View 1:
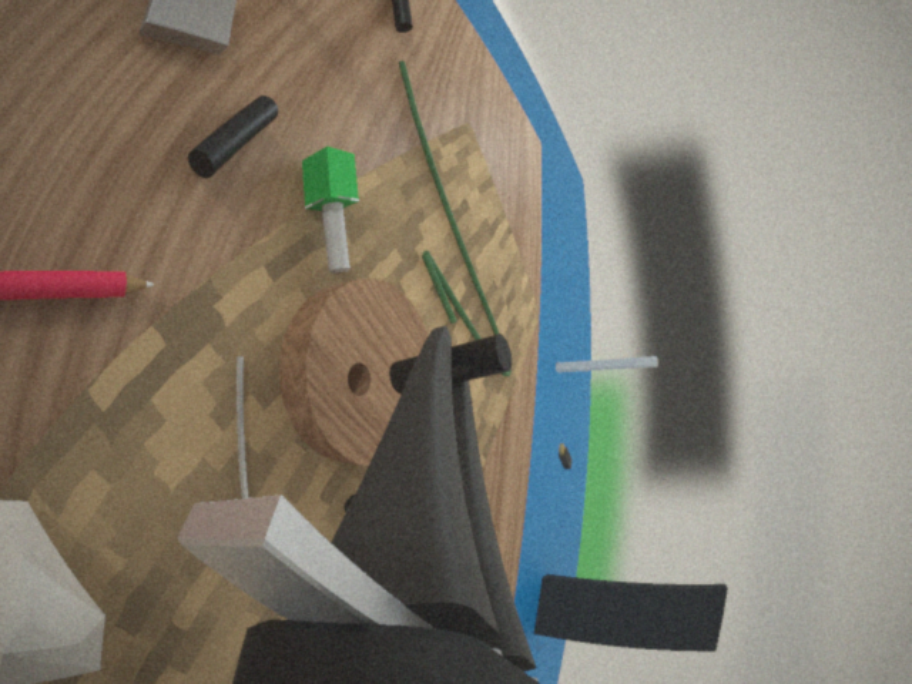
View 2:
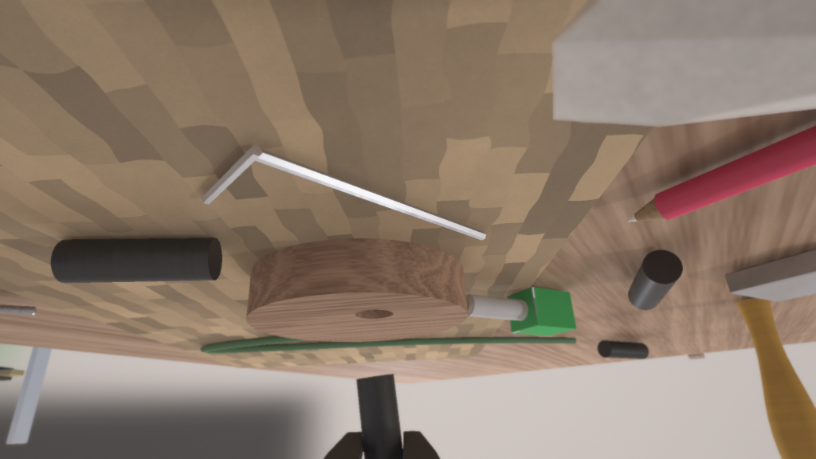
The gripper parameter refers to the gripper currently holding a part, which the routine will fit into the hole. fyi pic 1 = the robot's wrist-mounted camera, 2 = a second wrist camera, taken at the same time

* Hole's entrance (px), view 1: (359, 379)
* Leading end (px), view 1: (400, 377)
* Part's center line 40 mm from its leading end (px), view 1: (486, 357)
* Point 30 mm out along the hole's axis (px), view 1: (411, 377)
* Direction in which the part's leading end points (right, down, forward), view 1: [-0.86, 0.24, 0.45]
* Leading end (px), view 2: (375, 376)
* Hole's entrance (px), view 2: (374, 314)
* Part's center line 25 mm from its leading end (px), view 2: (383, 448)
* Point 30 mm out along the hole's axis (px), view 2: (375, 394)
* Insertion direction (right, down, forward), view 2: [-0.04, -0.92, 0.40]
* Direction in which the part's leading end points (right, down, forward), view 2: [-0.14, -0.96, 0.26]
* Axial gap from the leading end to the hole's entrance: 23.7 mm
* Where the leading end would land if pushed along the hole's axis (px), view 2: (374, 314)
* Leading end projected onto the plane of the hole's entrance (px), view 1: (359, 379)
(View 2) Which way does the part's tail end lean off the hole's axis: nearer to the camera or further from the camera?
Further
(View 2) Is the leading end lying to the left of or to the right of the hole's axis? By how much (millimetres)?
0.0 mm
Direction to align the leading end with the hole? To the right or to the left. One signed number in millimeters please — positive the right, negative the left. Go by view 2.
0.0
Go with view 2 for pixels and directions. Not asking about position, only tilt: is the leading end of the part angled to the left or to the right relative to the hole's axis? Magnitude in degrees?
Left, 6 degrees
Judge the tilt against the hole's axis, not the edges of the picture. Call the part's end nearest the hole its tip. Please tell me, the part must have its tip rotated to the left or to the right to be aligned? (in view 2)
To the right.
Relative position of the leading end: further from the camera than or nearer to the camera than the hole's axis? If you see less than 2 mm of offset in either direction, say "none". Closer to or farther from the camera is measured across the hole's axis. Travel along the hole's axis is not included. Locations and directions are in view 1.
none
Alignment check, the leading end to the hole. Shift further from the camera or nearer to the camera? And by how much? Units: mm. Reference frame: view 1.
Nearer, 0.2 mm
